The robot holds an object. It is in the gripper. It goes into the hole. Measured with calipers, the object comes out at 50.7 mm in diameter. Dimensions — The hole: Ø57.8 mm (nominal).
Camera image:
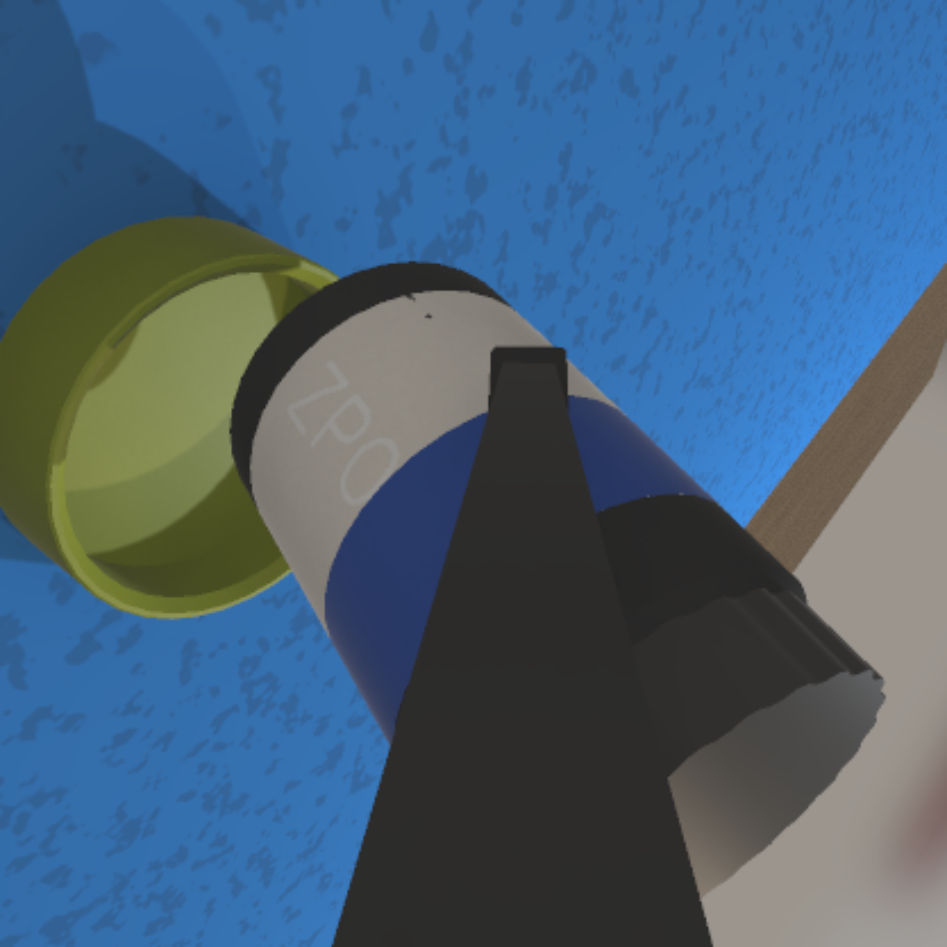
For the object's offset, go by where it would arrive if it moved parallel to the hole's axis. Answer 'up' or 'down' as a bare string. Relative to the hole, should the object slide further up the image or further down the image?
down

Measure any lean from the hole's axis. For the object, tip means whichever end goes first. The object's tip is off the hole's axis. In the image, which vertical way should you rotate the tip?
Down

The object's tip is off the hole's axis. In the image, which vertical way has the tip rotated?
Up

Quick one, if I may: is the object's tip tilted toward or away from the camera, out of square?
Away

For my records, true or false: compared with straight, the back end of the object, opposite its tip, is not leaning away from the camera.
True

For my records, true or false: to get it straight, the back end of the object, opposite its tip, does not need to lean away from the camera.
False

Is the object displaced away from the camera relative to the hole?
Yes

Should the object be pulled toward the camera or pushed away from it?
pulled

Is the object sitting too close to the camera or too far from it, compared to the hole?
Too far
